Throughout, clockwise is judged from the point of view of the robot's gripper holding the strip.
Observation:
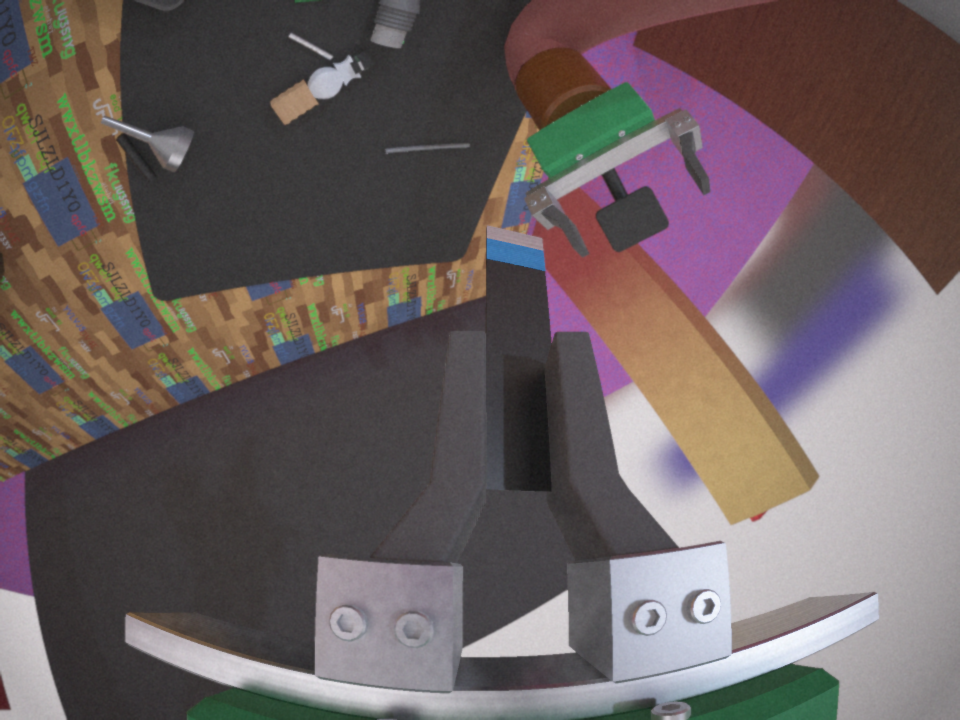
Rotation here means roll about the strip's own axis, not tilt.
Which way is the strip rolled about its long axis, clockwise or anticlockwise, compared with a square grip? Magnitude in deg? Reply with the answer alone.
clockwise, 16°
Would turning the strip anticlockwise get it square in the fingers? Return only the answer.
yes
